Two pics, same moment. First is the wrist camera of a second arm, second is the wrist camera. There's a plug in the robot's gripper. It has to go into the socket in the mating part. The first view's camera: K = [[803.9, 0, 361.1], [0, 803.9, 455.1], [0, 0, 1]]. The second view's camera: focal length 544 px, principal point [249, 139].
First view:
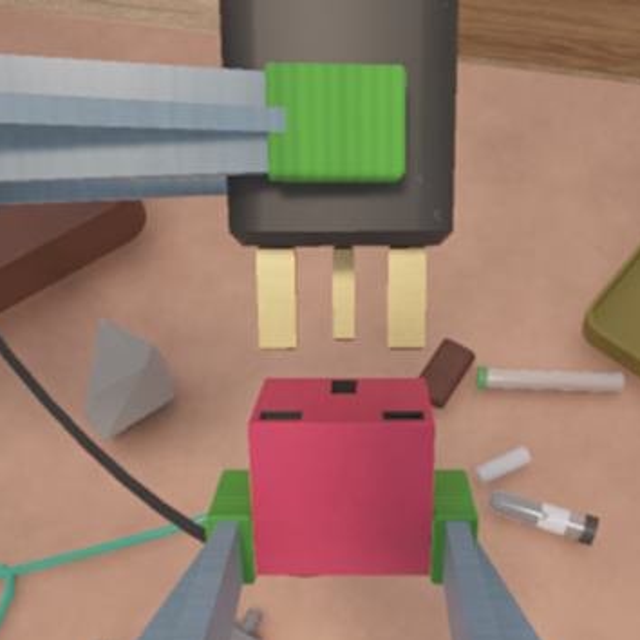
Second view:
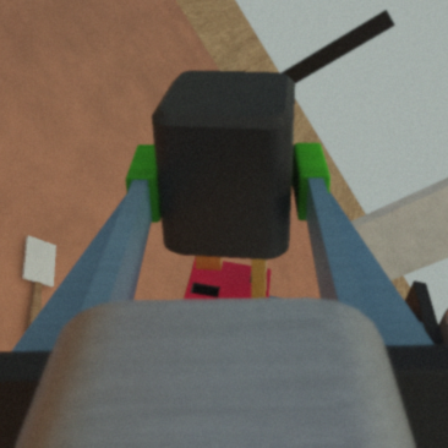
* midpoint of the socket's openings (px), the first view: [343, 398]
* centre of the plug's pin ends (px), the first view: [343, 342]
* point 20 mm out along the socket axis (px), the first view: [342, 293]
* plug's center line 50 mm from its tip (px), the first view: [341, 47]
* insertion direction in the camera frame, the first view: [0.00, 0.92, 0.38]
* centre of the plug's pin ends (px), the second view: [232, 268]
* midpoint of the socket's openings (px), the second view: [227, 293]
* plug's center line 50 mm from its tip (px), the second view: [228, 128]
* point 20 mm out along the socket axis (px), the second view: [235, 246]
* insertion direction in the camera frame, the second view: [-0.14, 0.88, 0.45]
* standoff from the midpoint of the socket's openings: 10.9 mm
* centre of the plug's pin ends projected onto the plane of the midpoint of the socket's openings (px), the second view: [228, 293]
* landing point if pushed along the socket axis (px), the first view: [344, 398]
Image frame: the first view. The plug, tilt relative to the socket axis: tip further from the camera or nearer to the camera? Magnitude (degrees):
nearer, 8°
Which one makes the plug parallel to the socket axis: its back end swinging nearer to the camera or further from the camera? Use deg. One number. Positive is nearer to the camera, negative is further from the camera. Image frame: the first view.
8
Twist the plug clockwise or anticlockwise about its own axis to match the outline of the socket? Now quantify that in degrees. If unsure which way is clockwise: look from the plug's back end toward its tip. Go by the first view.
0°
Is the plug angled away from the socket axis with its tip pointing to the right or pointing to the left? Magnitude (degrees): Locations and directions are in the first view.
0°
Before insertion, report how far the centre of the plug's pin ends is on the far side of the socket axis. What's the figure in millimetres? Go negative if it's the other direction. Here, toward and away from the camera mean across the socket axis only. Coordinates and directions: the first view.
-0.2
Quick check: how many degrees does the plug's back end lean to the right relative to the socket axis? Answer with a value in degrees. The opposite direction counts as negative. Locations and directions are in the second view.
-8
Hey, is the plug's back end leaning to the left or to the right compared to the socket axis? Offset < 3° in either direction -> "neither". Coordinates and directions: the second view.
left
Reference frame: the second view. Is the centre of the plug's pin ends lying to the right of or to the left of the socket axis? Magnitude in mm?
right, 0.2 mm
